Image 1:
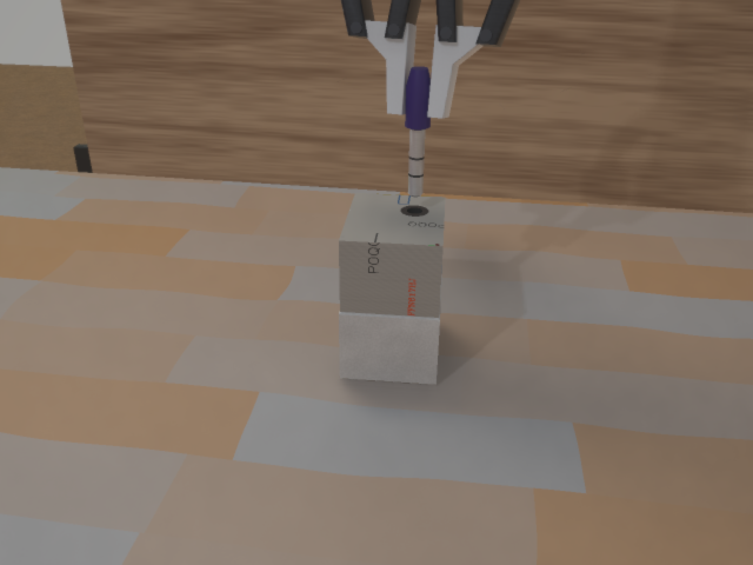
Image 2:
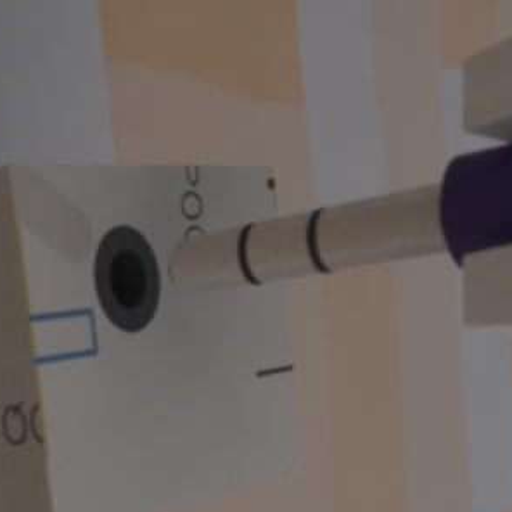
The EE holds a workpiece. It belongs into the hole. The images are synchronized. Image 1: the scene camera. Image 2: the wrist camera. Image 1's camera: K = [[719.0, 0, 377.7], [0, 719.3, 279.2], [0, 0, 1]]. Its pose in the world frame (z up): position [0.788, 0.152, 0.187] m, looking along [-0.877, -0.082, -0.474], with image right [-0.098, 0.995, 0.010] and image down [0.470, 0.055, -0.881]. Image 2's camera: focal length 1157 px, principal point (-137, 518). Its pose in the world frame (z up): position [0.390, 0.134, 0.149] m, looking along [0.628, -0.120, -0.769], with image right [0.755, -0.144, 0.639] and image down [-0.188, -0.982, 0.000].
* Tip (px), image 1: (415, 195)
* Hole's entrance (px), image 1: (414, 210)
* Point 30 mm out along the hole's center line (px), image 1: (417, 143)
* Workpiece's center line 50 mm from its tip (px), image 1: (419, 76)
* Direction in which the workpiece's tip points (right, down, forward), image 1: [-0.01, 0.88, 0.48]
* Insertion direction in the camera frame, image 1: [-0.01, 0.88, 0.47]
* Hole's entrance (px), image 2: (127, 279)
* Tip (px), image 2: (180, 268)
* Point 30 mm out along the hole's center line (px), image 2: (385, 228)
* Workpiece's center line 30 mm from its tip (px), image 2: (465, 213)
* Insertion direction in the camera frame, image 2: [-0.64, 0.00, 0.77]
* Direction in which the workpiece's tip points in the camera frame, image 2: [-0.65, 0.00, 0.76]
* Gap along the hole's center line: 7 mm
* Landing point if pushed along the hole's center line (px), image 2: (126, 278)
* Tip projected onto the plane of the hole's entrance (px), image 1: (414, 210)
